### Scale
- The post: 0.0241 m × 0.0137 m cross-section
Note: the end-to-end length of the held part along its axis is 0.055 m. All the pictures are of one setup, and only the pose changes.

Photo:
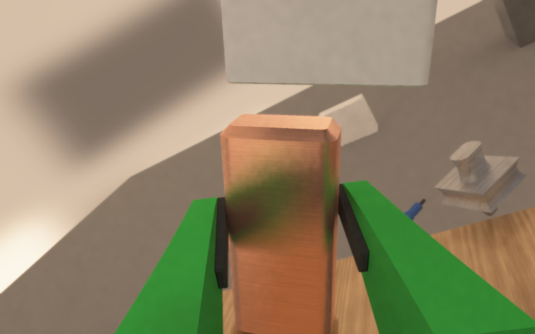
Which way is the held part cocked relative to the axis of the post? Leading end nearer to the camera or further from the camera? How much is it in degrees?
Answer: 0.0°
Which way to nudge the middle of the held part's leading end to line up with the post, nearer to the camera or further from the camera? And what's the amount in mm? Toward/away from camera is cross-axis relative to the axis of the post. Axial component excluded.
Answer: Further, 4 mm

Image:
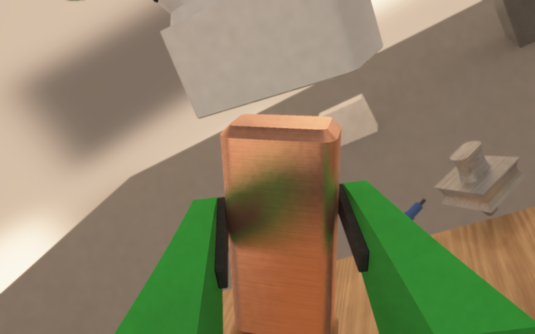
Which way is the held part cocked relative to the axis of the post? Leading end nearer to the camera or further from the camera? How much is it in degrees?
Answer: Nearer, 3.6°
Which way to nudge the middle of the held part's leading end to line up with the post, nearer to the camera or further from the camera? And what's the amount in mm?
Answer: Further, 2 mm

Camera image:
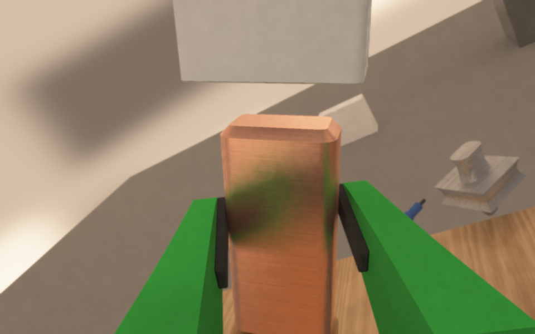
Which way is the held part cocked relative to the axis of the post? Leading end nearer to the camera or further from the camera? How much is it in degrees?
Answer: 0.0°
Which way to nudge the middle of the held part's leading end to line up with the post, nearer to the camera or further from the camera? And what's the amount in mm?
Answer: 0 mm

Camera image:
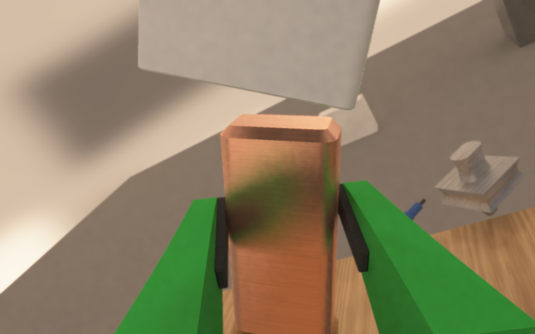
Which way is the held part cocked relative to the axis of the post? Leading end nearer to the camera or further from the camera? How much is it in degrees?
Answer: Further, 1.5°
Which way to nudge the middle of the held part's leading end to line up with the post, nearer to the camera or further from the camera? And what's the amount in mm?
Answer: Further, 13 mm

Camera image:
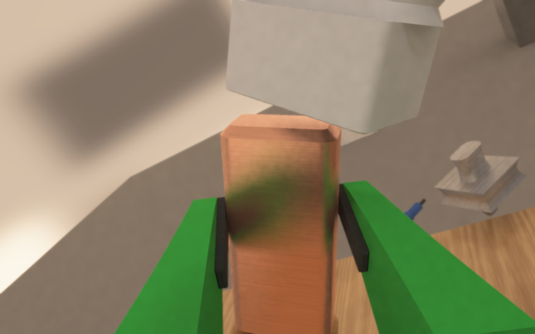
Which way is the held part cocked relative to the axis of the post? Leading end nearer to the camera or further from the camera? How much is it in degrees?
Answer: Further, 0.8°
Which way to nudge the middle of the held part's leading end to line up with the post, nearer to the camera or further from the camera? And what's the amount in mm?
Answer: 0 mm

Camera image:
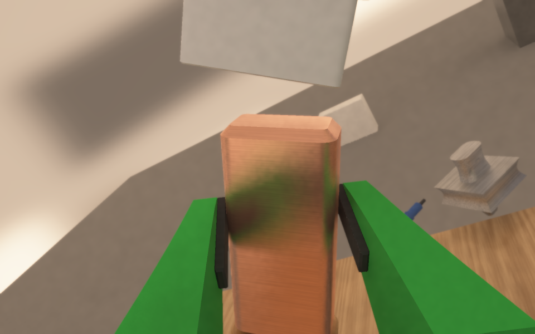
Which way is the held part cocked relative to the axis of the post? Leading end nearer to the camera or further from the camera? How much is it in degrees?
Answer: Nearer, 0.6°
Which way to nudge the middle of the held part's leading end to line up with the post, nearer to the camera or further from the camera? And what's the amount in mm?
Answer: Nearer, 11 mm

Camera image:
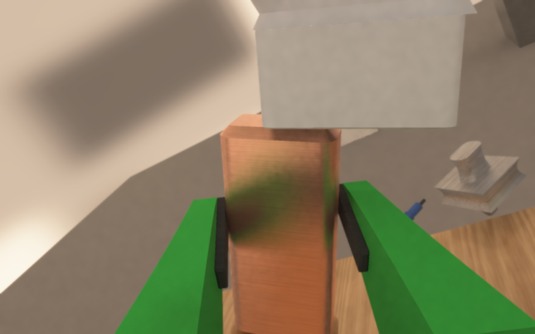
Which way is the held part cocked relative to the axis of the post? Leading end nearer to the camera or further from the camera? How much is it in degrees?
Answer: Nearer, 2.2°
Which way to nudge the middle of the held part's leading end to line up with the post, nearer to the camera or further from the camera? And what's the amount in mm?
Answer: Further, 2 mm
